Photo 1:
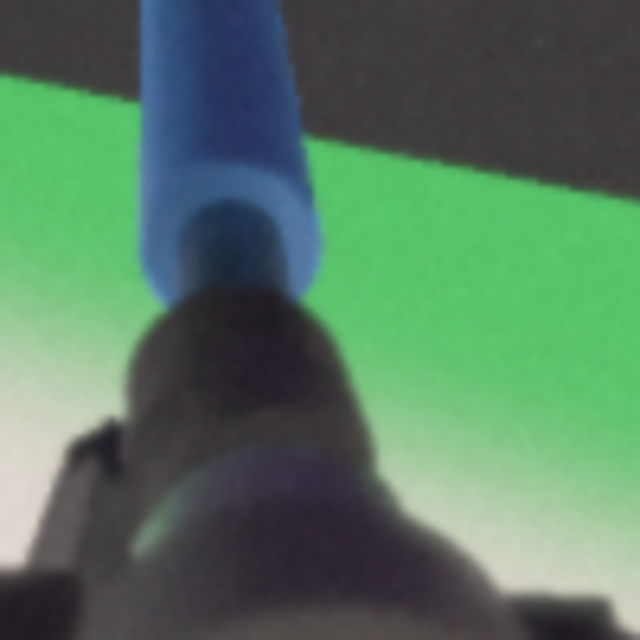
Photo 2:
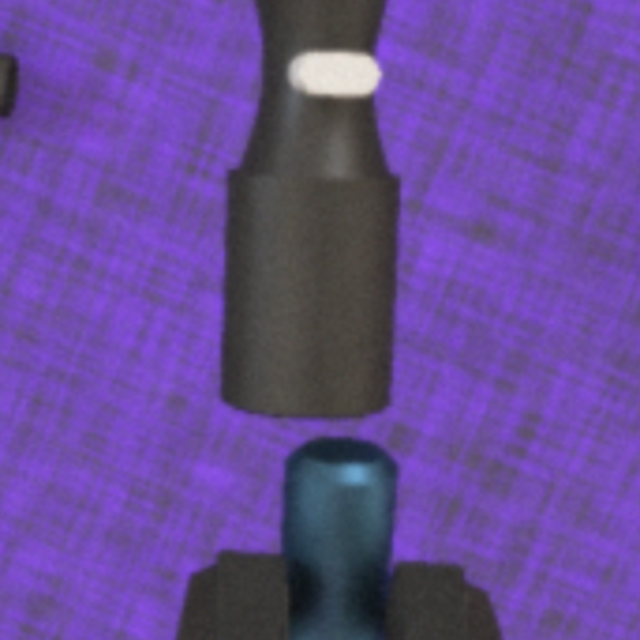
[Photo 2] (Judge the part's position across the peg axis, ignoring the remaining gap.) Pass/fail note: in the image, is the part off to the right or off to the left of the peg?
Off to the left
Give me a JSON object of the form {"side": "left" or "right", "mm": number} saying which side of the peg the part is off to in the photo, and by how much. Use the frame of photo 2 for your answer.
{"side": "left", "mm": 3.2}
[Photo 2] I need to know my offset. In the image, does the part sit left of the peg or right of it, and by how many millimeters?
Left of it, 3.2 mm
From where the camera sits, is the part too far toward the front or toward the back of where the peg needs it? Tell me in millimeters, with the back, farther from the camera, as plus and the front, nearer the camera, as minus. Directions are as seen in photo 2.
+7.6 mm
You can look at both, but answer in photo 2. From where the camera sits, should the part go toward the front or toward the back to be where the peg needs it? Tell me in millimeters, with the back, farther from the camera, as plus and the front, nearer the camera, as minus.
-7.6 mm
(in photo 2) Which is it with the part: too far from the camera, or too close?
Too far from the camera, 7.6 mm.
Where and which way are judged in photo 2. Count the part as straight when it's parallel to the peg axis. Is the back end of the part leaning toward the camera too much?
No
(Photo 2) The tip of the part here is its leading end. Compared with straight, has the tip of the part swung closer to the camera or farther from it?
closer
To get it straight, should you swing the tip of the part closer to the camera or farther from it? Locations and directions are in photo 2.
farther
